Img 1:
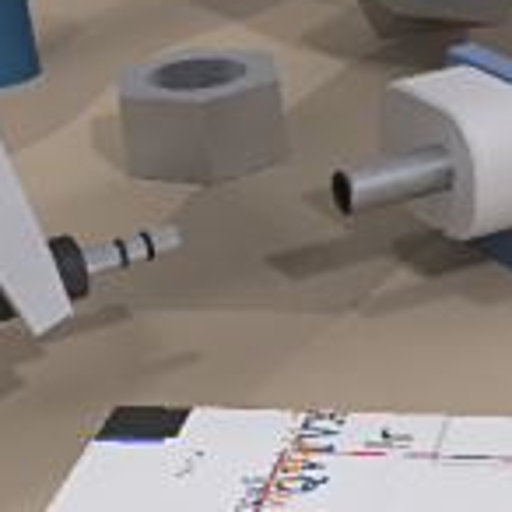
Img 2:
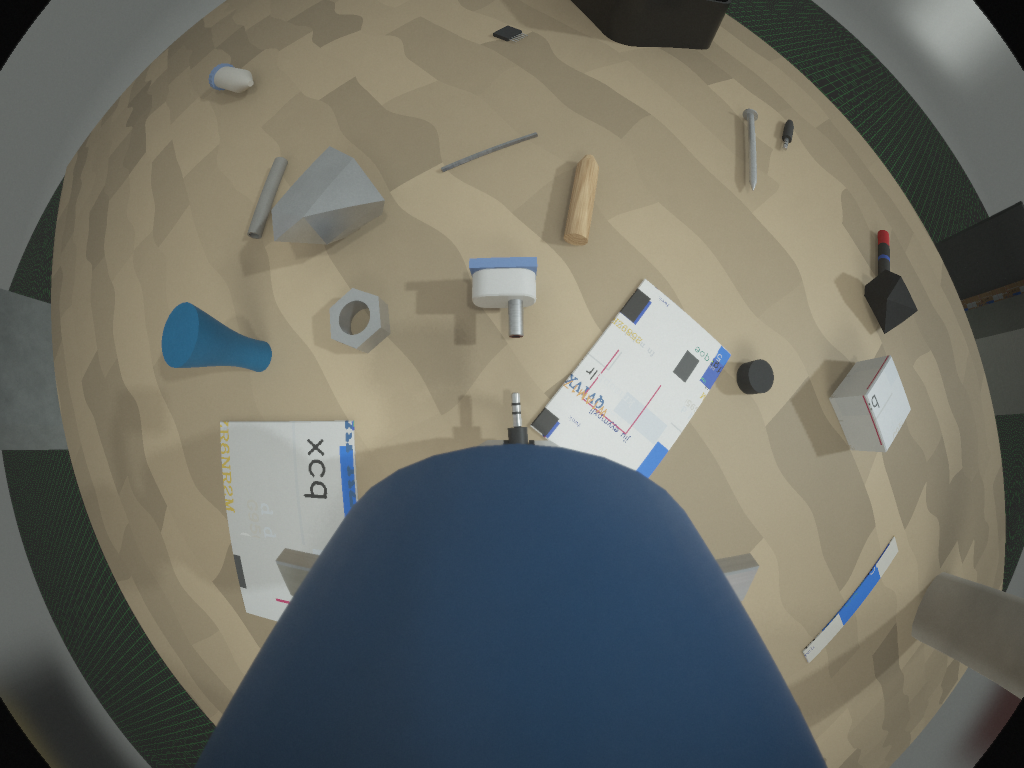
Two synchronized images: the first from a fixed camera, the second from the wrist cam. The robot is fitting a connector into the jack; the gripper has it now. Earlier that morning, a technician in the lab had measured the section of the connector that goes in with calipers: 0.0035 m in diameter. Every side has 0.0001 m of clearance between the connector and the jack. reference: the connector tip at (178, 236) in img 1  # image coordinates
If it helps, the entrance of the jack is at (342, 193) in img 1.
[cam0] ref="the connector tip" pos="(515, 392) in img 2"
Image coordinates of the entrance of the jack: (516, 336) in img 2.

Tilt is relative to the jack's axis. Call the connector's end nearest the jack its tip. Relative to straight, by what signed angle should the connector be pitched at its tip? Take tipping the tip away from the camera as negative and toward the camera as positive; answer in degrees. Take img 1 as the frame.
+3°
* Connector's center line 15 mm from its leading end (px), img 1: (67, 268)
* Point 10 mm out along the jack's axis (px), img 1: (272, 211)
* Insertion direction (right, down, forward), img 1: [0.87, -0.29, 0.39]
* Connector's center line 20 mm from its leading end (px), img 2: (518, 442)
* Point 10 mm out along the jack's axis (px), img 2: (516, 360)
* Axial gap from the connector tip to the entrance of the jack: 22.8 mm
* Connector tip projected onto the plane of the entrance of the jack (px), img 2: (514, 336)
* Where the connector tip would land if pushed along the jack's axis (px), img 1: (339, 194)
